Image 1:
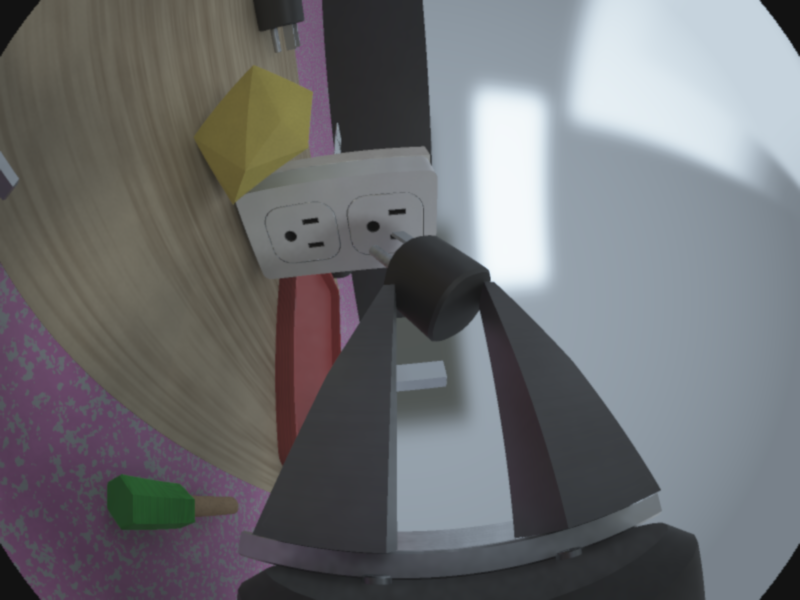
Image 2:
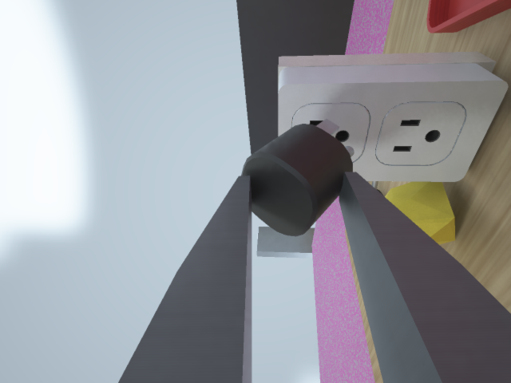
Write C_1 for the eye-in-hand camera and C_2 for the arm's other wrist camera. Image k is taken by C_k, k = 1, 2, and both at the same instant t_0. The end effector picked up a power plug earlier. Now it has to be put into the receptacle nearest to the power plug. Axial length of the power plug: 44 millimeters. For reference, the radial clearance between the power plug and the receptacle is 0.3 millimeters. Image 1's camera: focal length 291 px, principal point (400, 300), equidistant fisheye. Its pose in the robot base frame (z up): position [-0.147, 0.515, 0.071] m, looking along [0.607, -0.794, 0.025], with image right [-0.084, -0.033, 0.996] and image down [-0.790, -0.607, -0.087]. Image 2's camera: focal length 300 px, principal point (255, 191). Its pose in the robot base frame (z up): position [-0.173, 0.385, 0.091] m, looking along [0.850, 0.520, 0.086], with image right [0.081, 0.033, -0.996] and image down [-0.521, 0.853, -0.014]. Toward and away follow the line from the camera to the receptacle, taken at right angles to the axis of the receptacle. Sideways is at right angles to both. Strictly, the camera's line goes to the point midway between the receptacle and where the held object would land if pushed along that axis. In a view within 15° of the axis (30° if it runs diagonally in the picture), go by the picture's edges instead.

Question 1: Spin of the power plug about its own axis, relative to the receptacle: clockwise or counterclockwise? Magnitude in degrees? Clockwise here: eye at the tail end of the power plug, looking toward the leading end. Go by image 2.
Clockwise, 18.1°
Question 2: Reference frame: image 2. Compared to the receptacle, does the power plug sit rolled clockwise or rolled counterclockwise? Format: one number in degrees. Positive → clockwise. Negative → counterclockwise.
+18.1
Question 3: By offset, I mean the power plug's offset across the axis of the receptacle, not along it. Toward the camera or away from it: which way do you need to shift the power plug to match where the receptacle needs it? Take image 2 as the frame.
Away
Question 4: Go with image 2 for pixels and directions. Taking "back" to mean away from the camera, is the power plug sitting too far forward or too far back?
too far forward
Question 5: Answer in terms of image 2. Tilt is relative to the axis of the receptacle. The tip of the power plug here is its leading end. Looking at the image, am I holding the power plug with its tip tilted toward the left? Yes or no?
No
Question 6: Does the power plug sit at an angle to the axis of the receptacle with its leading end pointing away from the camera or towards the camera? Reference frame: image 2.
Away
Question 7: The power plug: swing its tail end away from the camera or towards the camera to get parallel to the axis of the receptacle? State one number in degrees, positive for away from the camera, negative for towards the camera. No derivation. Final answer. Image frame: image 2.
+13.6
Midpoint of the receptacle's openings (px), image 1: (386, 225)
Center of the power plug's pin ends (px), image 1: (384, 247)
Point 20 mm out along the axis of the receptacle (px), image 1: (388, 250)
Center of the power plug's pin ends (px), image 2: (336, 142)
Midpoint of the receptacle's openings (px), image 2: (328, 136)
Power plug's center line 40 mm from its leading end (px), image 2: (281, 191)
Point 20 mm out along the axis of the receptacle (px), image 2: (334, 161)
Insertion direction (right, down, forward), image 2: [0.08, -0.63, 0.77]
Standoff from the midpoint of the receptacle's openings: 12 mm
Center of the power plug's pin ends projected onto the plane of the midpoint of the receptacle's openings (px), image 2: (333, 128)
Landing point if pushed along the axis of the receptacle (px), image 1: (383, 232)
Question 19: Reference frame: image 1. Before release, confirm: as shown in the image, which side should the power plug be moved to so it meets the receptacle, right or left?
Right
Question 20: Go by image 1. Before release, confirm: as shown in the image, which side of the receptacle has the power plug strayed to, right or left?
Left
